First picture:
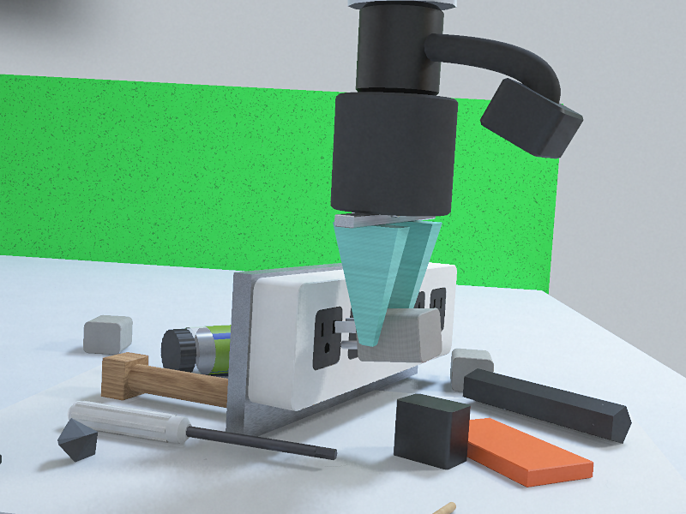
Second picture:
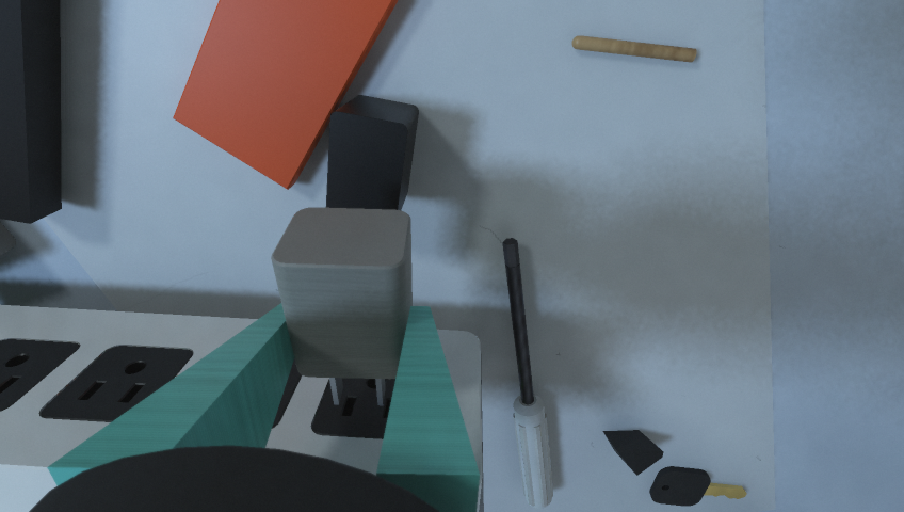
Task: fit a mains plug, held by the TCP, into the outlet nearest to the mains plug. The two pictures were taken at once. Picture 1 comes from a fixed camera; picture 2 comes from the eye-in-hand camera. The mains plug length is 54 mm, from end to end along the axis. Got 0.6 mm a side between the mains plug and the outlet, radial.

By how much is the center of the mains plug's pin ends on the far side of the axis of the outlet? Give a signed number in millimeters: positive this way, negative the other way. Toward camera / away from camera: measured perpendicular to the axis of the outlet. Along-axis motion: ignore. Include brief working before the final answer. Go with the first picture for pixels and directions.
The first picture: tip at [341, 334], outlet at [328, 337]
The second picture: tip at [363, 383], outlet at [372, 394]
Let g be the gap along the axis, d the offset away from the first picture's camera, and s the offset downward in the first picture
s ≈ -3.1 mm
In the first picture it looks 7.1 mm out along the axis: 0.88 g + 0.48 d = 7.1
In the second picture it looks -2.6 mm across the axis (right is positive): -0.91 d + 0.42 s = -2.6
Solving: g = 7.3 mm, d = 1.4 mm
So: 1.4
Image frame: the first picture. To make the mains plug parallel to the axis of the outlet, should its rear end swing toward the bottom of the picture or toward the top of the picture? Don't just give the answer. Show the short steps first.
Tip at [341, 334]
50 mm back along its center line: [423, 334]
If it were straight, that would be at [423, 346]
The difference has a component of 11.6 px toward the top of the picture
At about 1.89 px/mm, that's 11.6 / 1.89 = 6.1 mm
Its rear end leans asin(6.1 / 50) = 7° that way, so its tip points toward the bottom of the picture
So: Down
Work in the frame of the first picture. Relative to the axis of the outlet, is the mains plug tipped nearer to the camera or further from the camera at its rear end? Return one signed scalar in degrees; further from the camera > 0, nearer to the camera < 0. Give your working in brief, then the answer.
Tip at [341, 334]
50 mm back along its center line: [423, 334]
If it were straight, that would be at [423, 346]
The difference has a component of 1.1 px nearer to the camera
At about 0.72 px/mm, that's 1.1 / 0.72 = 1.5 mm
Its rear end leans asin(1.5 / 50) = 2° that way, so its tip points further from the camera
So: -2
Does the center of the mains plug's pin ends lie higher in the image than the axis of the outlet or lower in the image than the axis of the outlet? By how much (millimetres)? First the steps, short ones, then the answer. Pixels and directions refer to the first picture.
Tip at [341, 334], outlet at [328, 337]
Gap along the axis ≈ 7.3 mm
Pushed straight in, it lands at [330, 332]
Its miss has a component of 5.5 px toward the top of the picture
Scale that way ≈ 1.78 px/mm
Offset = 5.5 / 1.78 = 3.1 mm
So: Higher, 3.1 mm
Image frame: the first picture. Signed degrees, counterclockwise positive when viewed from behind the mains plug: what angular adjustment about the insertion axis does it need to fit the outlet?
-3
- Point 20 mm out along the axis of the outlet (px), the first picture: [359, 342]
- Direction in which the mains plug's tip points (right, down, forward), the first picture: [-0.87, 0.04, 0.49]
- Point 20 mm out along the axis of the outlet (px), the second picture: [369, 344]
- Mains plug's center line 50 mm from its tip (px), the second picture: [347, 248]
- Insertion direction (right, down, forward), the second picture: [-0.04, 0.88, 0.47]
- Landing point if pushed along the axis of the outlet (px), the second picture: [364, 400]
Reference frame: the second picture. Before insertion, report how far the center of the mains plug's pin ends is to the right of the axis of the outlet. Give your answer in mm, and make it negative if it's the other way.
-2.7
